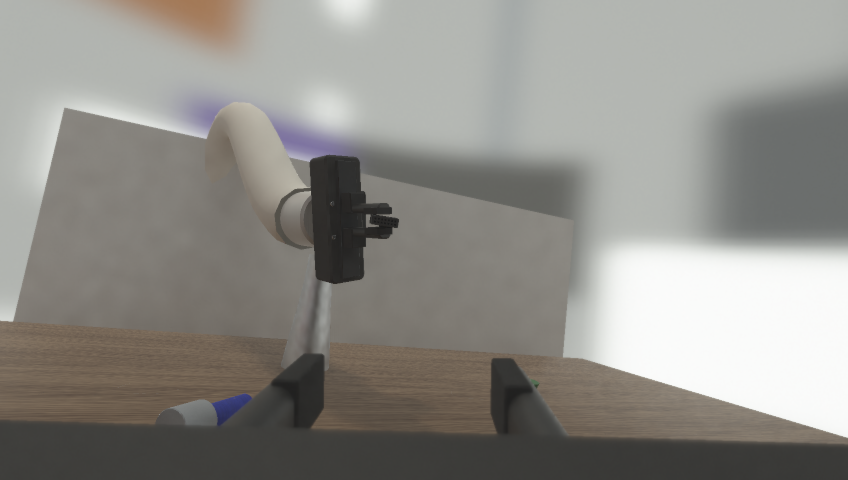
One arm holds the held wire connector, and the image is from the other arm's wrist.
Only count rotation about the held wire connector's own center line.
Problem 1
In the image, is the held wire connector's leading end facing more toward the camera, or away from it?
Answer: toward
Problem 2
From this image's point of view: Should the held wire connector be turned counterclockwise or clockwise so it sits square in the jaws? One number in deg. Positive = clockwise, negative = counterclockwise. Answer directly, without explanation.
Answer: -11
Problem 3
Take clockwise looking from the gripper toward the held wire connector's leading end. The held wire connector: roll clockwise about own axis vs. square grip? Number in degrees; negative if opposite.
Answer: -11
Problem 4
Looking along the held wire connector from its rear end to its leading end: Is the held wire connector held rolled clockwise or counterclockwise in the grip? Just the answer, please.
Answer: counterclockwise
